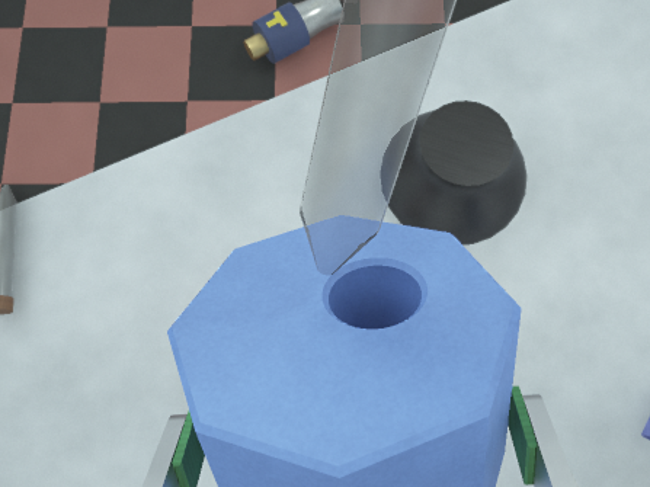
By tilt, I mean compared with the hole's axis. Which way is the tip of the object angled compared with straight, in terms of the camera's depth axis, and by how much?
Away from the camera, 5°

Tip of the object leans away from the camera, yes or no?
Yes

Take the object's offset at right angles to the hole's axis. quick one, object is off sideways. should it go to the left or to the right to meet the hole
to the right

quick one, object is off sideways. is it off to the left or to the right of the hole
to the left

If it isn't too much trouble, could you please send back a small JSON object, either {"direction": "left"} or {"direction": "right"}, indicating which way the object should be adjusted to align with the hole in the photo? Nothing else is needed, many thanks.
{"direction": "right"}

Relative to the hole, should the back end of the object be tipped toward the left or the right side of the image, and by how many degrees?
Toward the left side, 17 degrees

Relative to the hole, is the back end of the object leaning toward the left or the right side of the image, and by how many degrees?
Toward the right side, 17 degrees

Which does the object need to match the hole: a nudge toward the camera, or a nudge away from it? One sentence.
It needs a nudge toward the camera.
